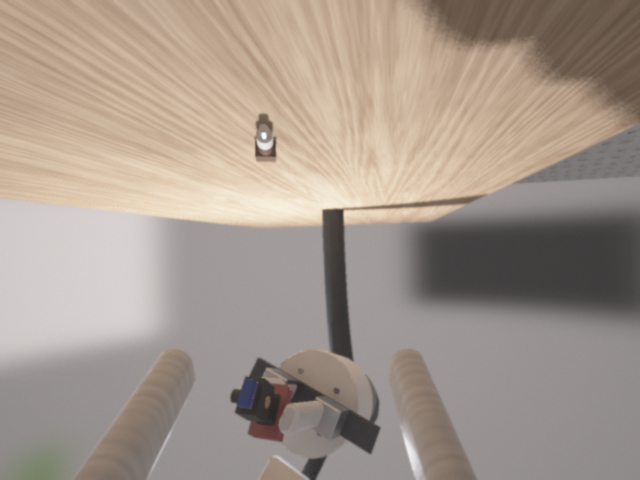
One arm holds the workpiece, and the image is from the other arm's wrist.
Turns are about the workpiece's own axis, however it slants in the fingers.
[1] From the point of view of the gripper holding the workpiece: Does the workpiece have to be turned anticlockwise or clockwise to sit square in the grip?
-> anticlockwise
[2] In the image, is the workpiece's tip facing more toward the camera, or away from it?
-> toward
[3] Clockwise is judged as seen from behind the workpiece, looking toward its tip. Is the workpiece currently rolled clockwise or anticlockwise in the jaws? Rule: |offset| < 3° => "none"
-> clockwise
